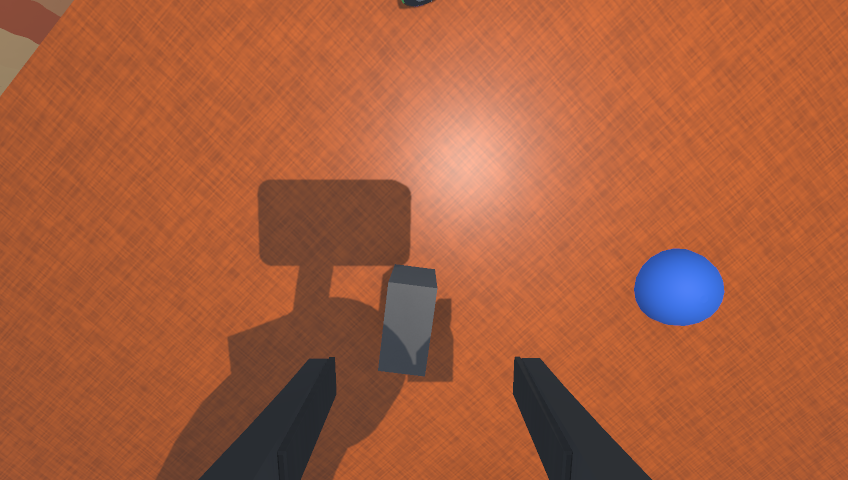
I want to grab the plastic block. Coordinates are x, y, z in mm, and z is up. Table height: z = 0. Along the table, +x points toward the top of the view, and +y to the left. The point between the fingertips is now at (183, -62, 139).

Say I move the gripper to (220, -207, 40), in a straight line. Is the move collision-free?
Yes

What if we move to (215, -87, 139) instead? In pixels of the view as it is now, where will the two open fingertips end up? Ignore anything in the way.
(409, 282) and (594, 282)

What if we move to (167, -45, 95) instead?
(325, 354) and (451, 354)

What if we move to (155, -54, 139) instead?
(316, 446) and (487, 446)

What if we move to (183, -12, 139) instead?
(189, 375) and (365, 374)

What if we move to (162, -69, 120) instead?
(367, 397) and (515, 397)

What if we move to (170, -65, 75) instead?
(374, 330) and (486, 330)
